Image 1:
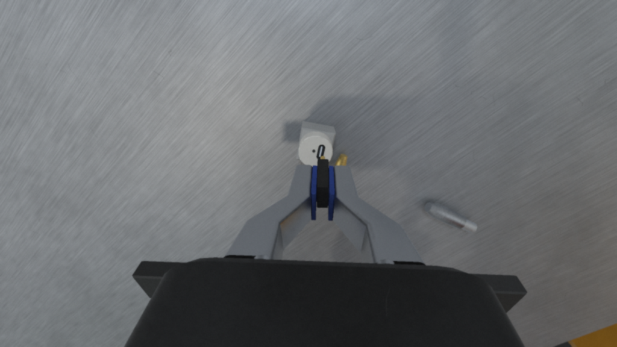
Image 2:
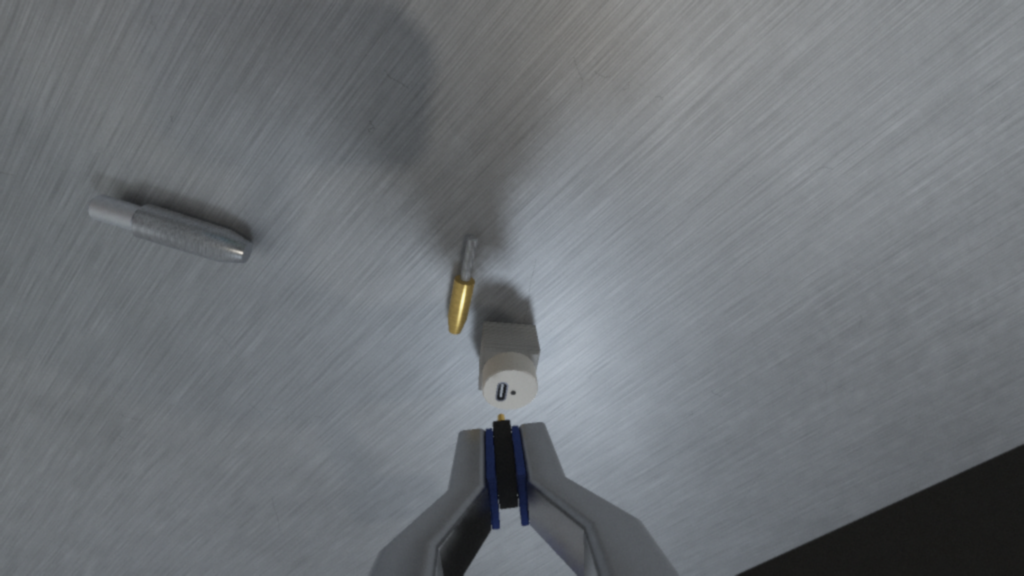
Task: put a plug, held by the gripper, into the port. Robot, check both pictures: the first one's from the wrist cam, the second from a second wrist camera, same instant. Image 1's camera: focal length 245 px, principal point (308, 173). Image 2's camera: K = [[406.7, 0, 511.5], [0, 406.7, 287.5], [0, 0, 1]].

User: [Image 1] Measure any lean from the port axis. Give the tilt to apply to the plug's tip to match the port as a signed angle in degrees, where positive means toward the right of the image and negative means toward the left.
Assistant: -3°

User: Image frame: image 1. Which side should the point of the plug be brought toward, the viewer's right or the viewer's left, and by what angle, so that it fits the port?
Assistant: The viewer's left, 3°

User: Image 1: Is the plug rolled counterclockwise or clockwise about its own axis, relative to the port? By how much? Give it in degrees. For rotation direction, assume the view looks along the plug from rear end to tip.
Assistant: counterclockwise, 10°

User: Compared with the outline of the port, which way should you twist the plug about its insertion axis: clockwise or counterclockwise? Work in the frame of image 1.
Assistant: Twist it clockwise.

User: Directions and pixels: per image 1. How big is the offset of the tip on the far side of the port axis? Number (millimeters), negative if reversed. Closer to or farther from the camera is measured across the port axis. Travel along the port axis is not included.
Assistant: 0

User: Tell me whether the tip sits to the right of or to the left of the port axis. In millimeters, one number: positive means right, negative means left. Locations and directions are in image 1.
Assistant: 1

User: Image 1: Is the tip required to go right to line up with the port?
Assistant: no

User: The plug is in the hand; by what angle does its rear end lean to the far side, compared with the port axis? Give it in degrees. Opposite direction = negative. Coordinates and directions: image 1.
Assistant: 12

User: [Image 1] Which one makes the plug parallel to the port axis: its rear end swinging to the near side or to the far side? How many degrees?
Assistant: near side, 12°
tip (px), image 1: (322, 161)
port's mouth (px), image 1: (320, 152)
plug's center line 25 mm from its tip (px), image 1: (322, 191)
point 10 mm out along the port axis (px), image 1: (321, 158)
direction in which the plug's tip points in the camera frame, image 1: [0.05, -0.60, 0.80]
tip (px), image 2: (501, 423)
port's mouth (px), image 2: (501, 391)
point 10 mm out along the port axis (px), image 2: (502, 412)
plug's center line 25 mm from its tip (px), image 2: (506, 478)
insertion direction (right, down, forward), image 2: [-0.06, -0.50, 0.86]
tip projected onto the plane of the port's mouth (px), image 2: (499, 391)
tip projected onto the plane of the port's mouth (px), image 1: (321, 152)
